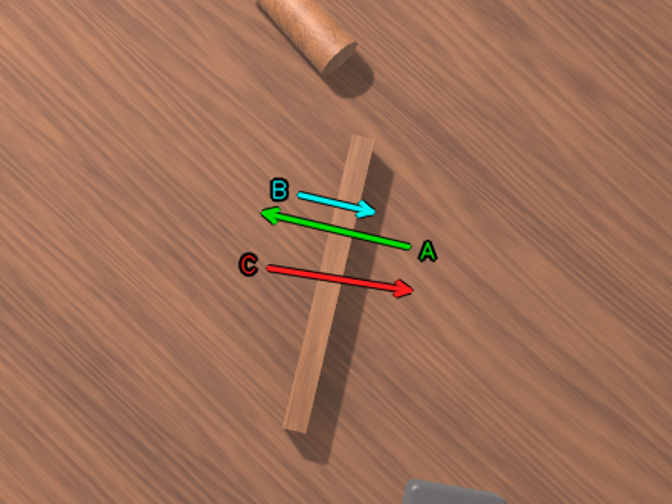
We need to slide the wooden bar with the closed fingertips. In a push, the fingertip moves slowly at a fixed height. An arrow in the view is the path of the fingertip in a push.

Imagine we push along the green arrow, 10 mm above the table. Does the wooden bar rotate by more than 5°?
Yes
